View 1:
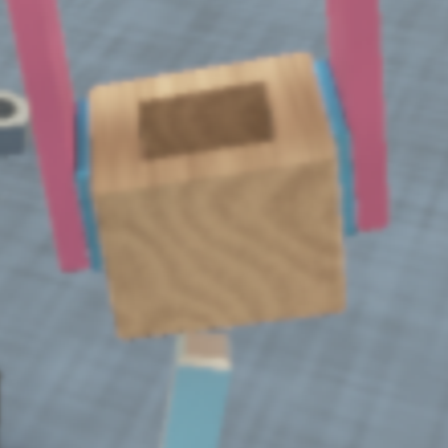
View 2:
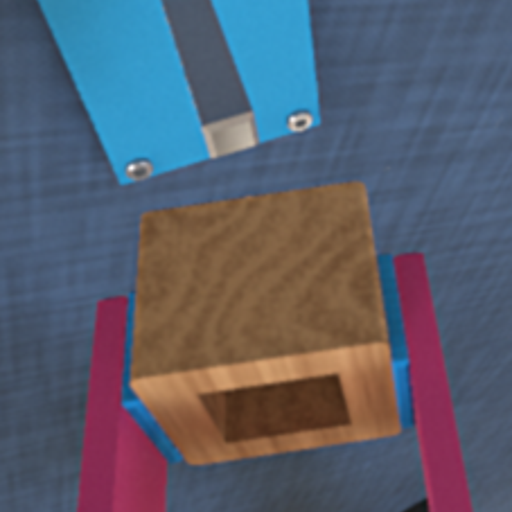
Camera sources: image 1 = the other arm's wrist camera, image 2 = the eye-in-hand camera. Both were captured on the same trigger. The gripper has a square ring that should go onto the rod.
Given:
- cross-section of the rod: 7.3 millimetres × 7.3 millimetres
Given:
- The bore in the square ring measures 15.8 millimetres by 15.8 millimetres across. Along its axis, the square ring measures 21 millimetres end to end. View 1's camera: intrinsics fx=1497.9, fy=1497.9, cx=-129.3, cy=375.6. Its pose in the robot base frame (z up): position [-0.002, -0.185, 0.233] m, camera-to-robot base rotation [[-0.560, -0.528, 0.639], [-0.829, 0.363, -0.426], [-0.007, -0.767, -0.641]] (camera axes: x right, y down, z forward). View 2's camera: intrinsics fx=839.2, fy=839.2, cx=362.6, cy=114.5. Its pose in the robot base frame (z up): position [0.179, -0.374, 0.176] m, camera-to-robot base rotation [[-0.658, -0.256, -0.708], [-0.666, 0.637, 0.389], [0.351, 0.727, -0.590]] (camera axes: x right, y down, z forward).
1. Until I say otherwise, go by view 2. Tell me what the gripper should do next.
Swing the square ring's rear end 14° right and 3° farther from the camera, pivoting on its leading end. Twist it 3° clockwise, as seen from its rear end. Move the square ring 4.7 mm closer to the camera. Then push it straight on.

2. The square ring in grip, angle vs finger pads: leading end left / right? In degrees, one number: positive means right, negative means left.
0
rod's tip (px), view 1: (205, 345)
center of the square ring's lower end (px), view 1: (222, 266)
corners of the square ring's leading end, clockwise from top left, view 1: (113, 226), (320, 196), (348, 313), (117, 342)
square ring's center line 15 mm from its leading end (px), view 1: (210, 165)
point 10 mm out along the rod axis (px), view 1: (215, 286)
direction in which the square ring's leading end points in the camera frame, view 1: [0.24, 0.79, 0.57]
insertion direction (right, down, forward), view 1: [0.01, 0.77, 0.64]
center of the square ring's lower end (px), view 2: (270, 253)
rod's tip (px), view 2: (233, 139)
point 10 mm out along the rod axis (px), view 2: (252, 195)
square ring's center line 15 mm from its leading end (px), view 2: (276, 359)
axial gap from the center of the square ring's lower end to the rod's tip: 16.6 mm
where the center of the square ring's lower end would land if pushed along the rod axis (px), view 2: (237, 159)
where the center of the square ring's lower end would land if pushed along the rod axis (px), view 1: (205, 366)
